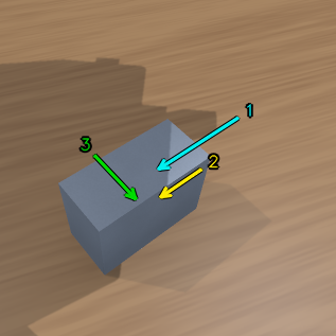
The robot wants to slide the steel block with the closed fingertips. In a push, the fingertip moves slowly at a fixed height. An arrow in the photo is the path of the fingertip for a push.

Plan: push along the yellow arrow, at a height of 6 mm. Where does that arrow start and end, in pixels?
From (200, 169) to (161, 196)

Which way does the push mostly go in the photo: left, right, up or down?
left

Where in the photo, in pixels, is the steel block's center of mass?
(136, 197)

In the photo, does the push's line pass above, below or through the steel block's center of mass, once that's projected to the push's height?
Through it

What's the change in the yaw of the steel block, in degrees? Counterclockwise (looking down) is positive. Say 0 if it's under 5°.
0
